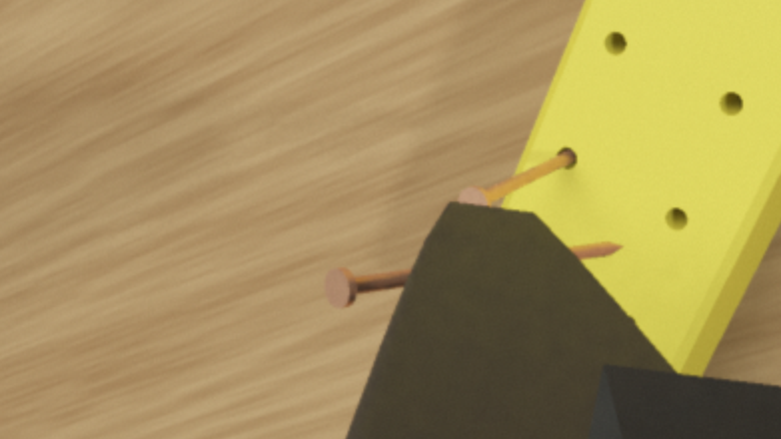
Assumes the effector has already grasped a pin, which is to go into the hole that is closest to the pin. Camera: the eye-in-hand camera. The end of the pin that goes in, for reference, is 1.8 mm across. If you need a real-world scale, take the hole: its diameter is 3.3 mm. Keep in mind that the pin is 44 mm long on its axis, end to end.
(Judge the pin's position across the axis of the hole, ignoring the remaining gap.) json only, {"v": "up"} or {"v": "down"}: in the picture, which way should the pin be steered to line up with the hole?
{"v": "down"}
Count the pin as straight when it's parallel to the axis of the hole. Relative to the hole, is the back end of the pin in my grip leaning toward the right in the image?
No
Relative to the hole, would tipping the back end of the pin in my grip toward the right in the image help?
Yes
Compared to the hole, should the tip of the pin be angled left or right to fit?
Left.
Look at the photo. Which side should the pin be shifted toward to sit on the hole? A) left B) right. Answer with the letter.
A
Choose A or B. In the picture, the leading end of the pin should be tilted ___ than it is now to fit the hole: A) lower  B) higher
B
